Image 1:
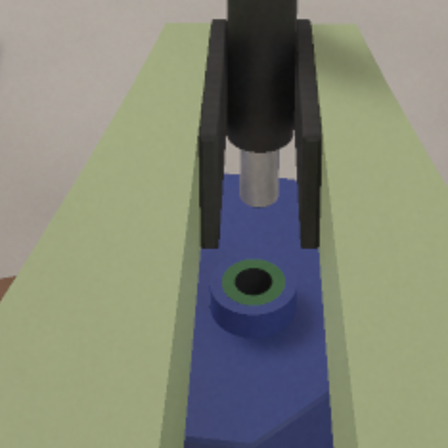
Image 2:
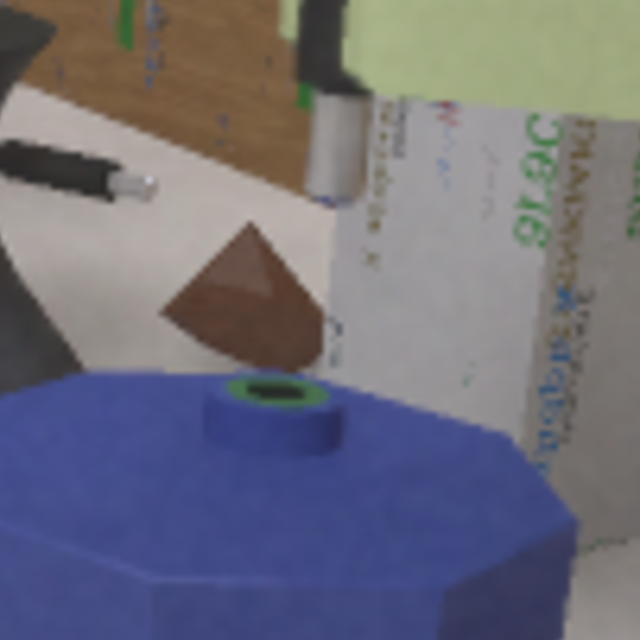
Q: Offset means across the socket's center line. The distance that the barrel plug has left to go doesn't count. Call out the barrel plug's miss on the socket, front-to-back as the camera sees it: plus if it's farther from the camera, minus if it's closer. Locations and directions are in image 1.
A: -4.1 mm
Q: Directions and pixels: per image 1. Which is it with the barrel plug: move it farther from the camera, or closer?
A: Move it farther from the camera, 4.1 mm.
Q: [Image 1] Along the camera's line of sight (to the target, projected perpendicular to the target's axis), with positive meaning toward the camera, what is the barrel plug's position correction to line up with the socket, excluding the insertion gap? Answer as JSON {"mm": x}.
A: {"mm": -4.1}
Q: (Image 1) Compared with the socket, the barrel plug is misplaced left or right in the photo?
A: Right
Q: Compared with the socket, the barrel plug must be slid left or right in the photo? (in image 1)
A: Left
